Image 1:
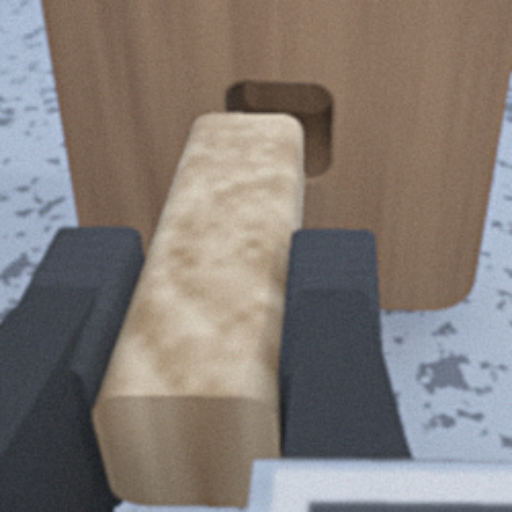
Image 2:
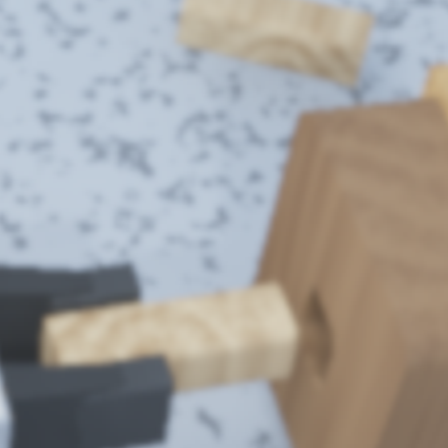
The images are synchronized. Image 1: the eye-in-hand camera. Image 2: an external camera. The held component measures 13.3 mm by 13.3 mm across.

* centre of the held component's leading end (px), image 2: [281, 330]
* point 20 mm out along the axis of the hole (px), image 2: [205, 350]
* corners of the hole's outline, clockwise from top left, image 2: [311, 281], [335, 342], [320, 390], [296, 330]
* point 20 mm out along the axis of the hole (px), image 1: [264, 223]
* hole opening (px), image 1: [278, 133]
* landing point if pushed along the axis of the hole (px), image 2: [308, 326]

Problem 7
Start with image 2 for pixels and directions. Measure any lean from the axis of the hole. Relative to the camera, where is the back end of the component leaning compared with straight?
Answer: Away from the camera

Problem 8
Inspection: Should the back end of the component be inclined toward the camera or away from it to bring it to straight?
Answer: The back end should be inclined 1.9° toward the camera.
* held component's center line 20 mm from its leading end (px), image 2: [170, 347]
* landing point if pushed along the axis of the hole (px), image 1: [253, 142]
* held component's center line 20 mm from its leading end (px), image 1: [227, 269]
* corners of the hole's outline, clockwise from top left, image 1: [223, 82], [333, 87], [329, 181], [227, 177]
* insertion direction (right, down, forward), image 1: [0.01, -0.50, 0.87]

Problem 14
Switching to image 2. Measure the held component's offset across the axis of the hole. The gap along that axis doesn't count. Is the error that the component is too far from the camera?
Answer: Yes

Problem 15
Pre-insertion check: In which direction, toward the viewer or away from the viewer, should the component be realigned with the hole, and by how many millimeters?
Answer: Toward the viewer, 3.0 mm
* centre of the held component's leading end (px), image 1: [249, 161]
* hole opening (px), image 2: [315, 336]

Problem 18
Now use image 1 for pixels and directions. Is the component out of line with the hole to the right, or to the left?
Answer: left

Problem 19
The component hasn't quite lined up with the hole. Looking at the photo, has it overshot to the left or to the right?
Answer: It has overshot to the left.

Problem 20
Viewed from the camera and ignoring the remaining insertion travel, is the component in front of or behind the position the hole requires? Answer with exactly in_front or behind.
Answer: behind
